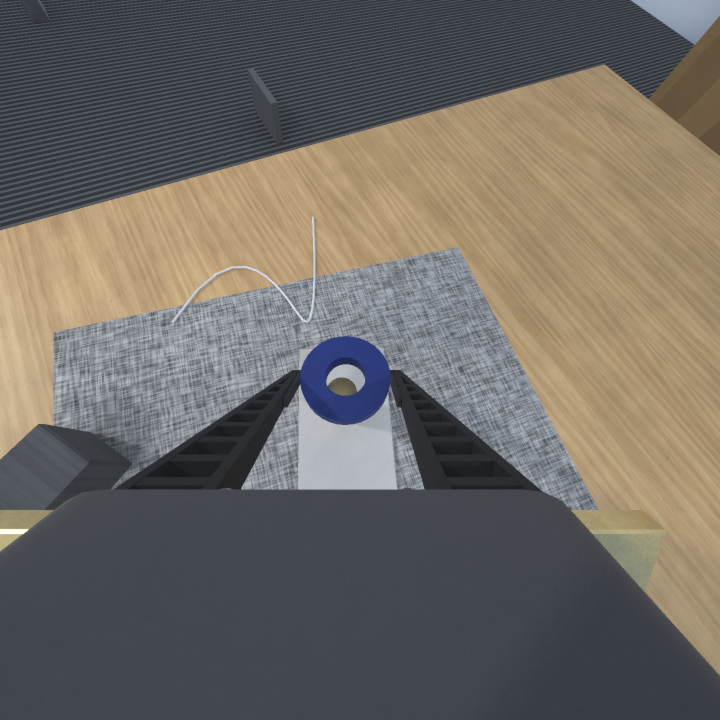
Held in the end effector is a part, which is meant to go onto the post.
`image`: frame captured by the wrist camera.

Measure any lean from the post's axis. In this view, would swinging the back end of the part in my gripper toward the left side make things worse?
Yes
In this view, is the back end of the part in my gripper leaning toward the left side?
Yes
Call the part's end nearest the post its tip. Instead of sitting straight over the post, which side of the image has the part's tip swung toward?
Right
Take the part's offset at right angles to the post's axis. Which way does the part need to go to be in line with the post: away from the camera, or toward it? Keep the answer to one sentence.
It needs to go toward the camera.
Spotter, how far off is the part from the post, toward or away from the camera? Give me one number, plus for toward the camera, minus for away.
-2 mm
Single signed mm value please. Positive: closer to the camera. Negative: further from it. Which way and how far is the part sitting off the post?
-2
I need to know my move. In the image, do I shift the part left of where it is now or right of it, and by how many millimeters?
Left of it, 1 mm
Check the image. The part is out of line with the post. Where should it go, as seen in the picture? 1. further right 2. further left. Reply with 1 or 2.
2
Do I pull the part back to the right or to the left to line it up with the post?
left
